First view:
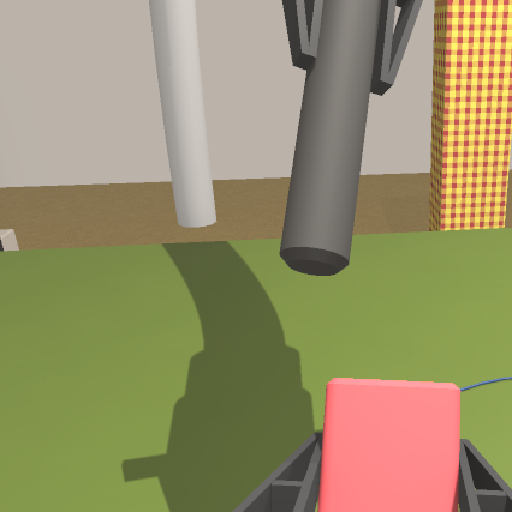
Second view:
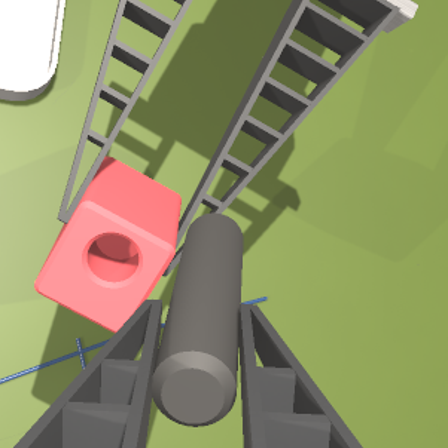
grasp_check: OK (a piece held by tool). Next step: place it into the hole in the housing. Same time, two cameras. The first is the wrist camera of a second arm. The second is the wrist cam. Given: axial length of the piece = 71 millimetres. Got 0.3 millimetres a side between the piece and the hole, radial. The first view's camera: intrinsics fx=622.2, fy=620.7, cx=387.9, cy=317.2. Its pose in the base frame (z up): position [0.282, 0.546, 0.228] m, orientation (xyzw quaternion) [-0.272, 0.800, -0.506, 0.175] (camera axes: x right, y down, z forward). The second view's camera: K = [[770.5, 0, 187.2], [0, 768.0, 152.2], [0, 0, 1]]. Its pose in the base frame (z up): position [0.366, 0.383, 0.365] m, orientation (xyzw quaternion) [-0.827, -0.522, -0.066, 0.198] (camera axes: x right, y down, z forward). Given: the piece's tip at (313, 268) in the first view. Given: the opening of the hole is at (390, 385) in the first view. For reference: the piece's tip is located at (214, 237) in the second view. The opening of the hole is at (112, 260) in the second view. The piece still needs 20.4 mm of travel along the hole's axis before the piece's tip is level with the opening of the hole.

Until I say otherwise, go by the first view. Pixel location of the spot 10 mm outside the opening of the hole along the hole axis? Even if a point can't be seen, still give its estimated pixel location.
(392, 346)

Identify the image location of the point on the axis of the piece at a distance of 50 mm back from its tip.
(341, 58)

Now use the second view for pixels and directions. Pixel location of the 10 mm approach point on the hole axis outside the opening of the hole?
(107, 276)

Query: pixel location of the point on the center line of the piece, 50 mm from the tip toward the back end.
(201, 333)

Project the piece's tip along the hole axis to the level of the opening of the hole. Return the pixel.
(215, 208)

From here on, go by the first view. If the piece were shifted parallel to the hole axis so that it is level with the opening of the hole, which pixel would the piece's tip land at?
(305, 364)

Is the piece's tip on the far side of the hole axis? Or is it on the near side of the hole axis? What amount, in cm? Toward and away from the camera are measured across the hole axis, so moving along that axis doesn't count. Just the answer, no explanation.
Near side, 2.80 cm

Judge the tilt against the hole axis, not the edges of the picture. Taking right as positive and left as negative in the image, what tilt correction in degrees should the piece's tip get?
3°

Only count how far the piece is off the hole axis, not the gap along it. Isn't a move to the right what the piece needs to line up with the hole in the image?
Yes
